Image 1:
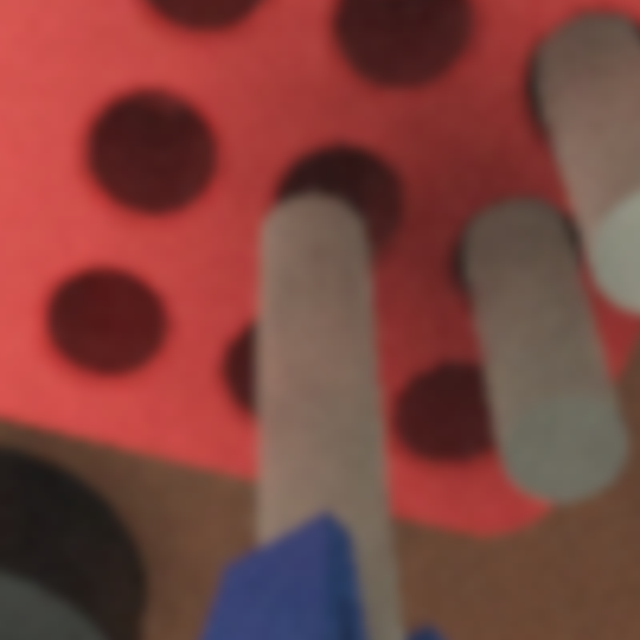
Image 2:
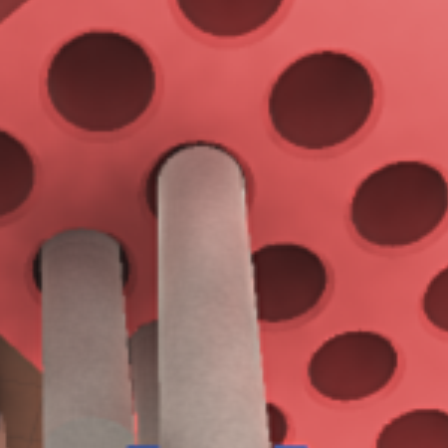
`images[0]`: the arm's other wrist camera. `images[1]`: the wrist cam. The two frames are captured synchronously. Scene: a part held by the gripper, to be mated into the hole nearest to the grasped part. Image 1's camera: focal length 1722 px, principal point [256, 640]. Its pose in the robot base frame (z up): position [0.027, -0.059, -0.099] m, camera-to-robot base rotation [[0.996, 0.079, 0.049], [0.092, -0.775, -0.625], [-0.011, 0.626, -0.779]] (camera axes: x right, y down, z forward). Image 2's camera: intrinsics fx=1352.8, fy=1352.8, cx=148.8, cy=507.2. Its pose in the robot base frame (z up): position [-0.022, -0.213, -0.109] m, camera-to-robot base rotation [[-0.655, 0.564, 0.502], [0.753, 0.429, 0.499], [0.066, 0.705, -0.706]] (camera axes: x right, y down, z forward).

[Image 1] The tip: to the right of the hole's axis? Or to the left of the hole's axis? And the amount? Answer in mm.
left, 3.0 mm
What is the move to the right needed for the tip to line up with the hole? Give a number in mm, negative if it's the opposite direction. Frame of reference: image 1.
3.0
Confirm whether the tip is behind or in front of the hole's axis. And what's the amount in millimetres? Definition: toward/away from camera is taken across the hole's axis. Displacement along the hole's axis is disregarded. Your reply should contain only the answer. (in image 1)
behind, 1.7 mm
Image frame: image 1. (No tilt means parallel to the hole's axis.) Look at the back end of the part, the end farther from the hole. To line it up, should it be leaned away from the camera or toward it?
Toward it
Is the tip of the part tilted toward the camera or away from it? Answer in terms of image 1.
toward
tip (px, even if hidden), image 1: [311, 240]
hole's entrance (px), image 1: [339, 212]
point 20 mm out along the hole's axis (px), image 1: [345, 303]
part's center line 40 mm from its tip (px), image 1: [322, 477]
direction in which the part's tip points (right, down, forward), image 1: [0.00, -0.68, 0.73]
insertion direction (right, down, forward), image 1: [0.01, -0.63, 0.78]
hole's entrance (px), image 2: [196, 194]
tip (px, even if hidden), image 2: [200, 181]
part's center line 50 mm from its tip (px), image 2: [213, 425]
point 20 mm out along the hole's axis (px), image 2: [211, 281]
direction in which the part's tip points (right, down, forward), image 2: [0.00, -0.68, 0.73]
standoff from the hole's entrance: 2.6 mm
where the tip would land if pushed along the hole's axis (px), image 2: [198, 171]
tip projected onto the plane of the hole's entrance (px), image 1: [311, 229]
